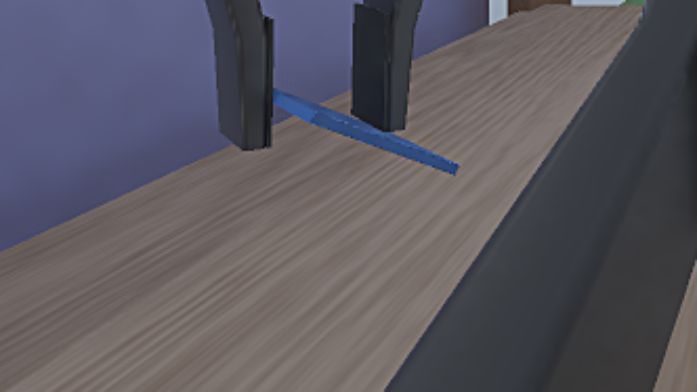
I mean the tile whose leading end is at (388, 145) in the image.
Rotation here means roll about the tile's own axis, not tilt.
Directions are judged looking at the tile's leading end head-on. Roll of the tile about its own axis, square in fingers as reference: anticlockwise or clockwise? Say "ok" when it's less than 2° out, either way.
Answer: Clockwise
